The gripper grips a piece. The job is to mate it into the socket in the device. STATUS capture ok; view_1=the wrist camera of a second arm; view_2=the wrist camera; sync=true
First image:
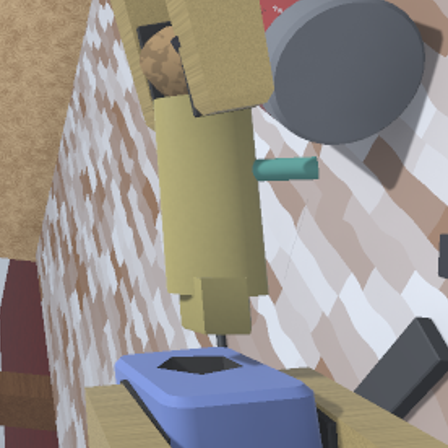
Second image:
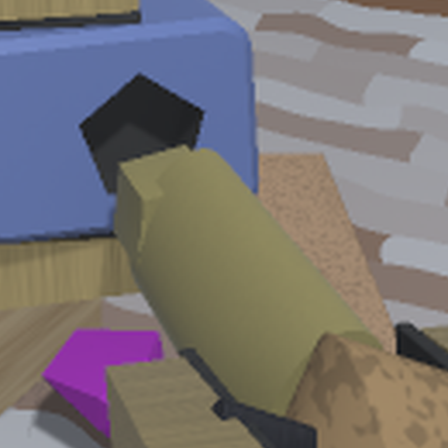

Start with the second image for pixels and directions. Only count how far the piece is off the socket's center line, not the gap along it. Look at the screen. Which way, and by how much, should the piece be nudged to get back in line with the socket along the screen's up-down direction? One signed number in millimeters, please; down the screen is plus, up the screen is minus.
-4.3 mm
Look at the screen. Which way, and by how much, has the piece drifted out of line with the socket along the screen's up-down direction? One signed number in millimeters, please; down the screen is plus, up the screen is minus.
+4.3 mm
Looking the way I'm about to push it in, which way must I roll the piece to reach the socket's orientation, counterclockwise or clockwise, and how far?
Counterclockwise, 26°.
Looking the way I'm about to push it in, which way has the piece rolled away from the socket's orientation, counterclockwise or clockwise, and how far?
Clockwise, 26°.
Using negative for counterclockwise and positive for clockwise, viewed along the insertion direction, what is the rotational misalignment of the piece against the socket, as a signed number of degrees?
+26°
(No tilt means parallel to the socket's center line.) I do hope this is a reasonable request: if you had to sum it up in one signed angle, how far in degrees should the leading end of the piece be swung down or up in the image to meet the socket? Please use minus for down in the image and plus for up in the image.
-3°
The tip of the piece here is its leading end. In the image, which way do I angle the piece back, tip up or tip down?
Tip down
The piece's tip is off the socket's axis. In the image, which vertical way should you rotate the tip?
Down
